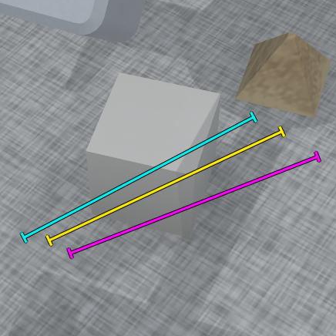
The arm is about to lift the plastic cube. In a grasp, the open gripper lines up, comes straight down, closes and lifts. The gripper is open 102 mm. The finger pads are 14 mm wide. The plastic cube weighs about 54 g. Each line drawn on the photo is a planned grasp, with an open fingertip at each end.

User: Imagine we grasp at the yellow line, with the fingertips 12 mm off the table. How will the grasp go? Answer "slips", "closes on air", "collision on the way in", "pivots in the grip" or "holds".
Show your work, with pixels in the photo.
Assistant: Open fingertips: (49, 240) and (281, 131)
Way in: clear.
The fingers overlap it by 27 mm from their tips.
They meet a corner or a slope.
That's too steep for friction to hold.
Answer: slips
